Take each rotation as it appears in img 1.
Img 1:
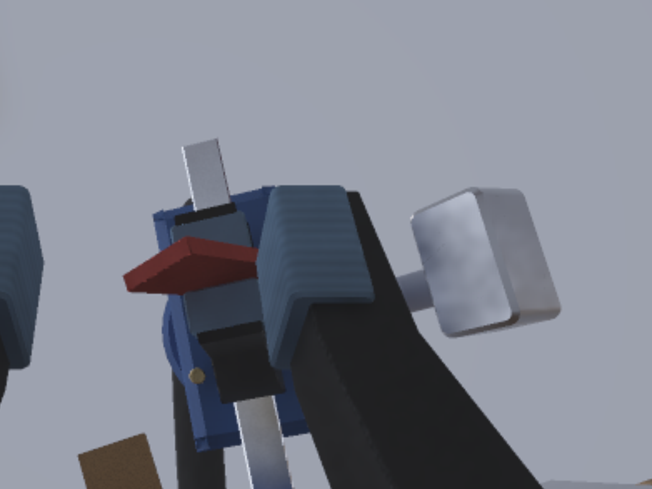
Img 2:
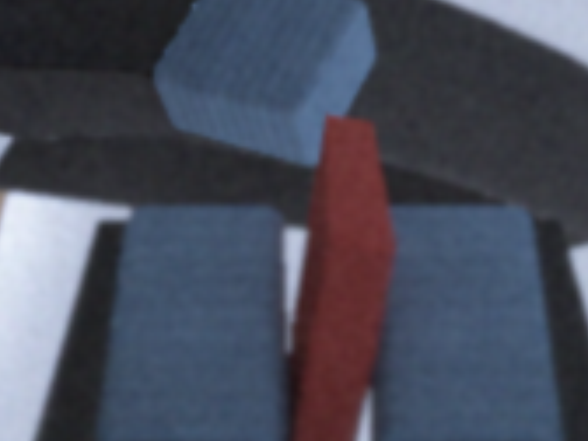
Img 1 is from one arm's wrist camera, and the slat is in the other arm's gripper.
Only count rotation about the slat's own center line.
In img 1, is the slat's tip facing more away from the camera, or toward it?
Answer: toward
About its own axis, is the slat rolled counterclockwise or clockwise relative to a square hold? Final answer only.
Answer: counterclockwise
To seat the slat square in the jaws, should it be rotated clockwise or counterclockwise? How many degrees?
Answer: 10° clockwise
